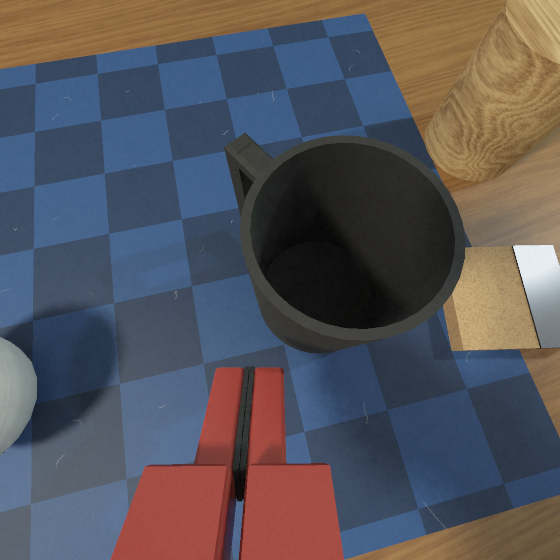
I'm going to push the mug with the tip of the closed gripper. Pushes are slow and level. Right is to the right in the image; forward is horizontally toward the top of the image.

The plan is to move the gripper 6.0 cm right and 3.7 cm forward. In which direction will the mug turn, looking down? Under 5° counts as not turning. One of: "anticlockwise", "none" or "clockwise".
anticlockwise

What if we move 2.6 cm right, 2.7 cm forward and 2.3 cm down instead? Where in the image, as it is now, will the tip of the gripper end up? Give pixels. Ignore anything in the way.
(309, 321)

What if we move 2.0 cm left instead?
(199, 382)

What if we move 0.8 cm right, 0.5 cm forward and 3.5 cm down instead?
(273, 367)

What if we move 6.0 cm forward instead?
(254, 240)

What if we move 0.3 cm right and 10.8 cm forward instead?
(264, 150)

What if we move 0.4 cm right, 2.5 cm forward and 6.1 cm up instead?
(250, 268)

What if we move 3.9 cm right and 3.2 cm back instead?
(359, 476)

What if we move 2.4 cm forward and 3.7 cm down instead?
(258, 330)
